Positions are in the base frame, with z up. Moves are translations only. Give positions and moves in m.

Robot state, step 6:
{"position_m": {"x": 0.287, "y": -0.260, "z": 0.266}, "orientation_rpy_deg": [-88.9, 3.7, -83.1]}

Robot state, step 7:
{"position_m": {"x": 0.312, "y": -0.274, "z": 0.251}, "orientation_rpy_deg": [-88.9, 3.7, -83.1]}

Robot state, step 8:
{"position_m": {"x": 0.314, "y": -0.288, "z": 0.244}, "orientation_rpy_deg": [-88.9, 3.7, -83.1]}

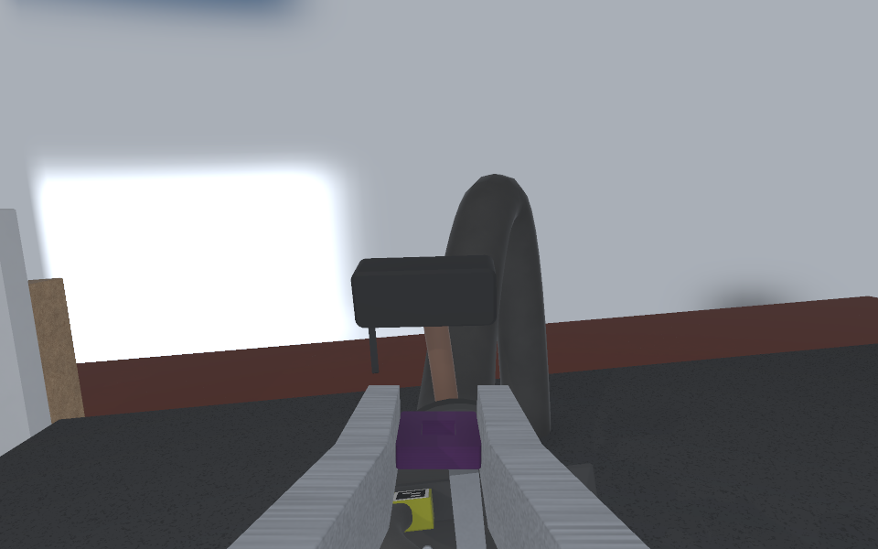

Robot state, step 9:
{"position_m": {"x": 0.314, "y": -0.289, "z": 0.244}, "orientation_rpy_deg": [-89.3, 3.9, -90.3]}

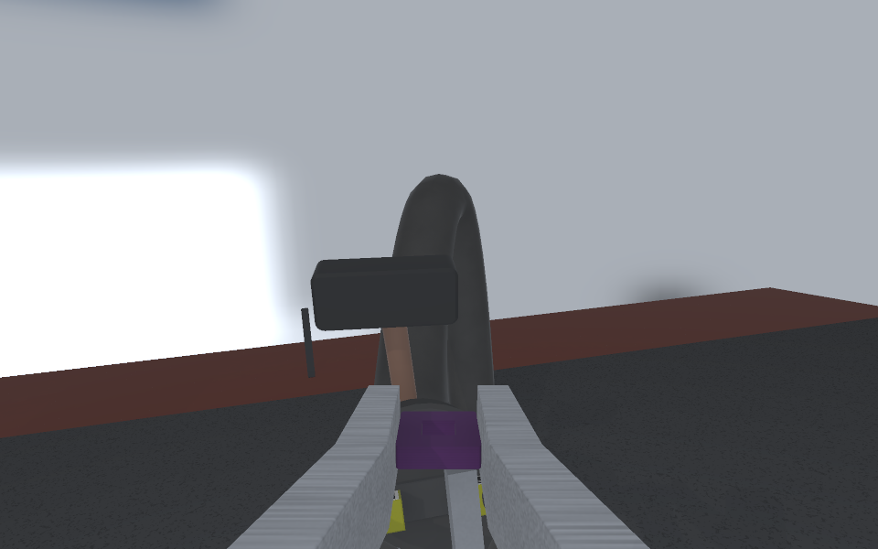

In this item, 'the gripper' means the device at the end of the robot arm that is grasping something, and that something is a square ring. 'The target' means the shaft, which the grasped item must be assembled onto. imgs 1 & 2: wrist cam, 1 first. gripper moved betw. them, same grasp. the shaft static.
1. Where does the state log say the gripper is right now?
{"x": 0.314, "y": -0.289, "z": 0.244}
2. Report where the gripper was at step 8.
{"x": 0.314, "y": -0.288, "z": 0.244}
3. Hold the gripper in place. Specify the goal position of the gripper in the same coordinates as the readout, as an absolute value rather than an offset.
{"x": 0.314, "y": -0.289, "z": 0.244}
